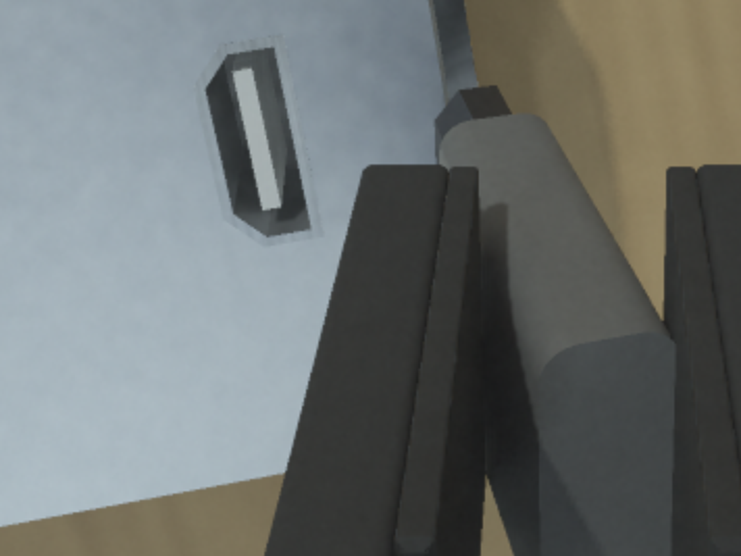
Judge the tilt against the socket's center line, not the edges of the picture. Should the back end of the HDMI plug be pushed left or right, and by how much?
Left, 8.9°
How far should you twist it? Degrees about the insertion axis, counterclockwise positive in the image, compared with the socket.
+7.0
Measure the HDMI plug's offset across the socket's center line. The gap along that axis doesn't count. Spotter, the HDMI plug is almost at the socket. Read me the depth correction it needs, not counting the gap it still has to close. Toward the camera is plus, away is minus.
+2 mm
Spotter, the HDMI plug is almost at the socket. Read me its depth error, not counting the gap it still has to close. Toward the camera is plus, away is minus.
-2 mm
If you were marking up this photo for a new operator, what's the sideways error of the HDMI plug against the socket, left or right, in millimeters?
Right, 15 mm
